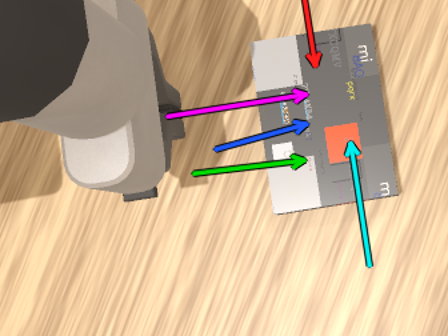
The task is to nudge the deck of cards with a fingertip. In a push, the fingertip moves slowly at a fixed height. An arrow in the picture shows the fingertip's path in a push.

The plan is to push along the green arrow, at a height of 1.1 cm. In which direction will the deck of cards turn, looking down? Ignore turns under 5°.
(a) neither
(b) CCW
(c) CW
b
